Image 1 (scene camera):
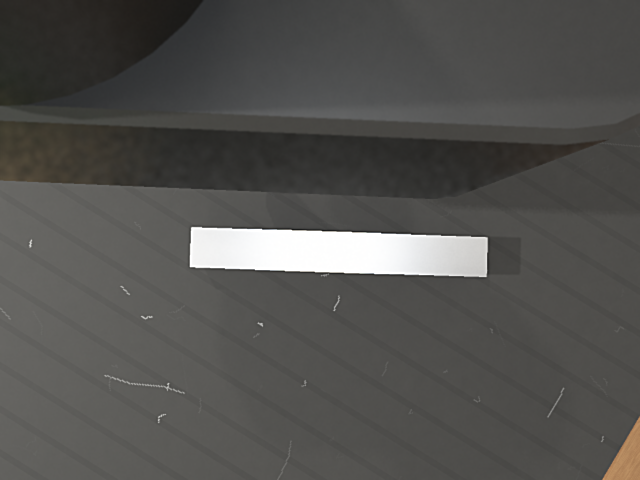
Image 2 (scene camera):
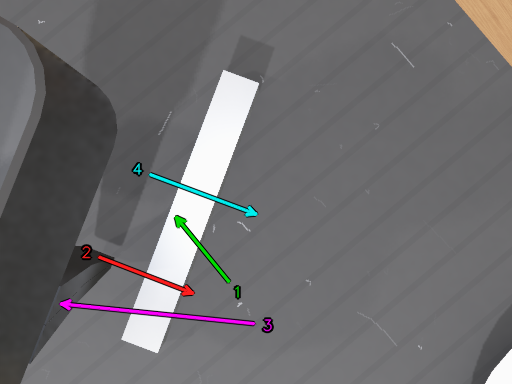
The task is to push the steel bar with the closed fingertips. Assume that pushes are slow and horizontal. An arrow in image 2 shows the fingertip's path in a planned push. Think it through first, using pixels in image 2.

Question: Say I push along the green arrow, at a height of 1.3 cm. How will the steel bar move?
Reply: Center of mass: [193, 210]
Path: [228, 281] to [176, 217]
Looking along the push, its line passes 0.9 cm left of the center of mass.
Pushing on the left turns it clockwise.
Answer: It slides, and turns clockwise by about 15° (seen from above).
